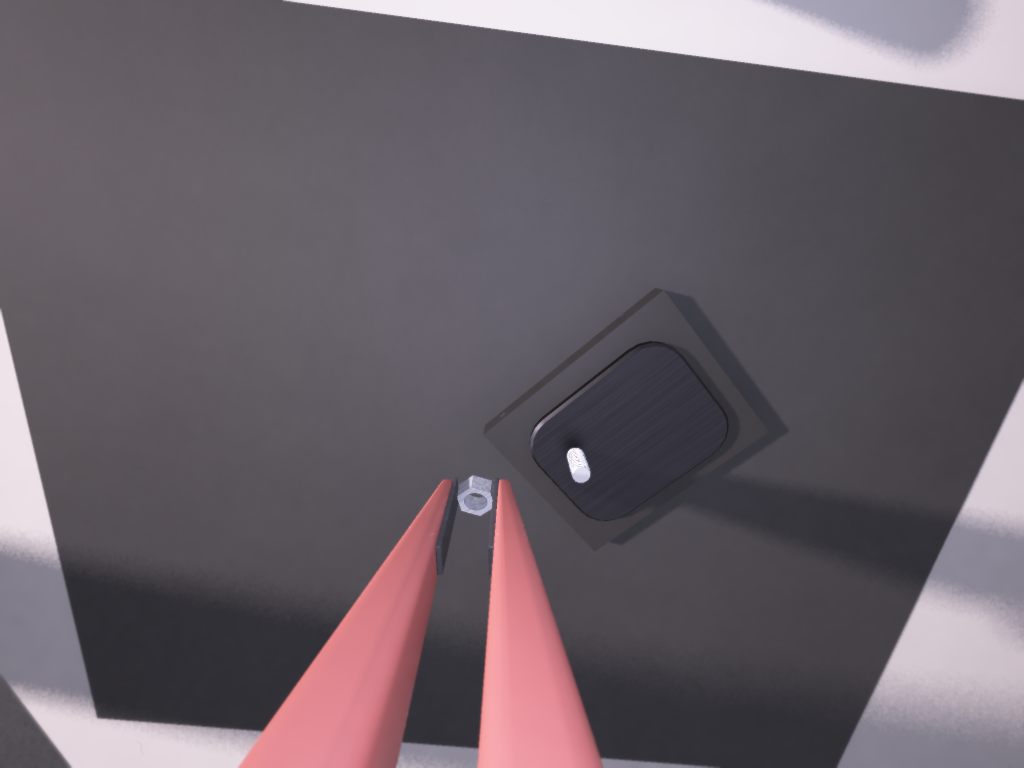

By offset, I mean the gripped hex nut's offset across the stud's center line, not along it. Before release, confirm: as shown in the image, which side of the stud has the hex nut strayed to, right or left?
Left

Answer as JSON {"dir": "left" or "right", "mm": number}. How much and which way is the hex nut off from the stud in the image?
{"dir": "left", "mm": 31.4}

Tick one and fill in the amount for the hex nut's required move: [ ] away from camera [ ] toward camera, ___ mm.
Away from camera, 3.7 mm

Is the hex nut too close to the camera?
Yes.

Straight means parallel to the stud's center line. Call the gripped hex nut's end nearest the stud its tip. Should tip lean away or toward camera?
away

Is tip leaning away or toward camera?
toward

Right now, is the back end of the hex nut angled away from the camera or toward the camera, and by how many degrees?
Away from the camera, 13 degrees
